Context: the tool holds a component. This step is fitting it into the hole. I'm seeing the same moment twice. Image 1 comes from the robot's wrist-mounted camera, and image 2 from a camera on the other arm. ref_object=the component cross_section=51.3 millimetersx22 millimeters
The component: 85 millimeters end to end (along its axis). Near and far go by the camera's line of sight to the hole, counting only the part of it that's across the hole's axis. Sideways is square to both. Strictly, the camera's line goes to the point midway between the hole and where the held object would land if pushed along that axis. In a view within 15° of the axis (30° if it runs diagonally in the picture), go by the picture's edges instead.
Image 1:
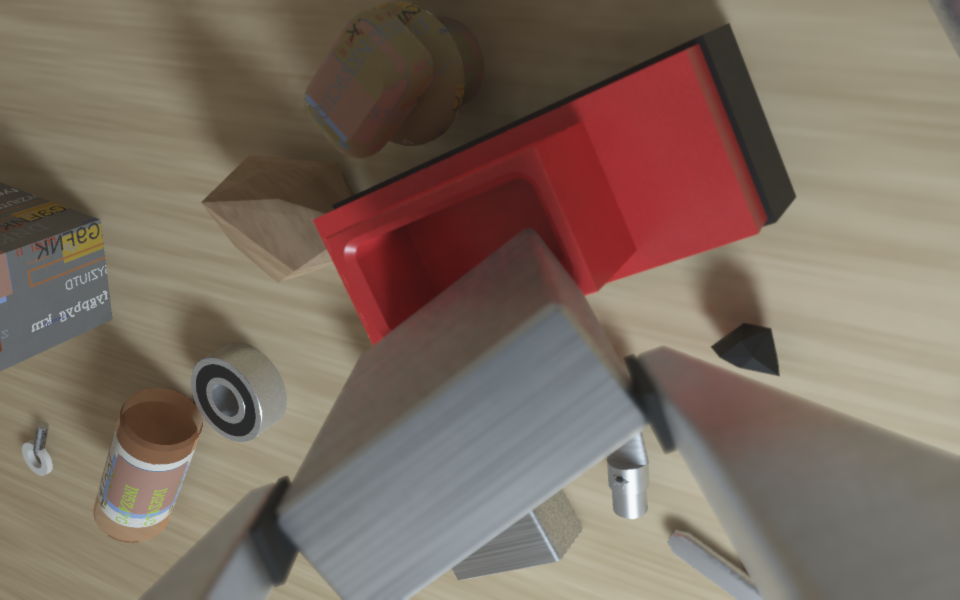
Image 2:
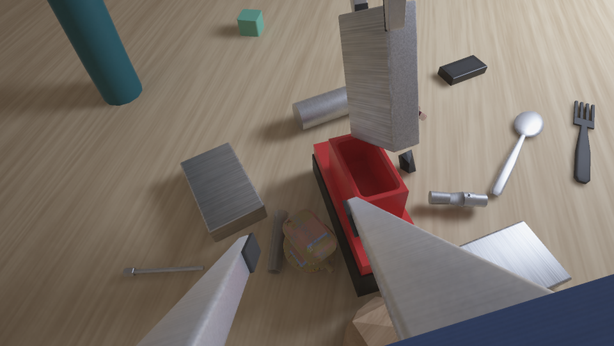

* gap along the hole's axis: 12.9 mm

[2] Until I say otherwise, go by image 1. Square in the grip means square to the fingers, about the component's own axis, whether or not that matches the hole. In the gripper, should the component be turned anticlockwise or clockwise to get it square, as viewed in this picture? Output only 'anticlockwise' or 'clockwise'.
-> clockwise

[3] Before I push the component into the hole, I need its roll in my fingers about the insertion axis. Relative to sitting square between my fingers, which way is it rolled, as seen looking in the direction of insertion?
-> Counterclockwise
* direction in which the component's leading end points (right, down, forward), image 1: [0.01, -0.20, 0.98]
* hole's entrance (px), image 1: (451, 263)
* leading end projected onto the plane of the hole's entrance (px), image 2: (381, 152)

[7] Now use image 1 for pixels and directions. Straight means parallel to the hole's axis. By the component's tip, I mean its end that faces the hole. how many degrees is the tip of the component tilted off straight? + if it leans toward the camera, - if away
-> -25°

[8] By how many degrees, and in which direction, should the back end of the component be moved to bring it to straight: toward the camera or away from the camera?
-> 25°, away from the camera
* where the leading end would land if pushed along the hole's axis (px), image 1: (493, 310)
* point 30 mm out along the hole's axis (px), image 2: (368, 131)
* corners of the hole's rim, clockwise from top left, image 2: (336, 141), (368, 133), (399, 186), (362, 196)

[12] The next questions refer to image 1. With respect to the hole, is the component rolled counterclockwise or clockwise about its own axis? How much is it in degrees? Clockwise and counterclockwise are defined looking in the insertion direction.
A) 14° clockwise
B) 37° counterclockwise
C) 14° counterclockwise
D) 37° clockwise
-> C

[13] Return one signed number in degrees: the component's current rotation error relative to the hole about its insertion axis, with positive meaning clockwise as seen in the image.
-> -14

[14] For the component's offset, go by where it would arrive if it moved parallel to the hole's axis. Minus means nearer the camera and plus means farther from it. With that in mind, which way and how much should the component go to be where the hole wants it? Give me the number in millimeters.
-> +1.5 mm

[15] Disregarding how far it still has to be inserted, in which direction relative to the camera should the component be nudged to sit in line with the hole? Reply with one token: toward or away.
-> away
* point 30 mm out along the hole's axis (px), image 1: (389, 306)
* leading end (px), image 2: (382, 140)
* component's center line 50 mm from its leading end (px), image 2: (377, 67)
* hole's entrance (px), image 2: (365, 162)
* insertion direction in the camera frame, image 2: [0.07, 0.65, 0.76]
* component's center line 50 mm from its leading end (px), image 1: (465, 395)
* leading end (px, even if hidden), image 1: (470, 329)

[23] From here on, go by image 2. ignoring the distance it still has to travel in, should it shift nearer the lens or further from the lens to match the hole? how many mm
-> nearer the lens, 11.3 mm

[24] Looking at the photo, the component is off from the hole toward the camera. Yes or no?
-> No

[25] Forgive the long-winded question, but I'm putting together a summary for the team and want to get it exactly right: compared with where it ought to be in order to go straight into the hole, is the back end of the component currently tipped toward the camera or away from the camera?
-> Away

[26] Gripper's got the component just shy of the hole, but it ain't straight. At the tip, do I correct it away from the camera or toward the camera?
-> Away

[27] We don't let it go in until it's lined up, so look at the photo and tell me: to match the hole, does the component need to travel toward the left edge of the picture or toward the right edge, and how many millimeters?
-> Toward the left edge, 10.2 mm

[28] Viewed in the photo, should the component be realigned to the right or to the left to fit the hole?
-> Left
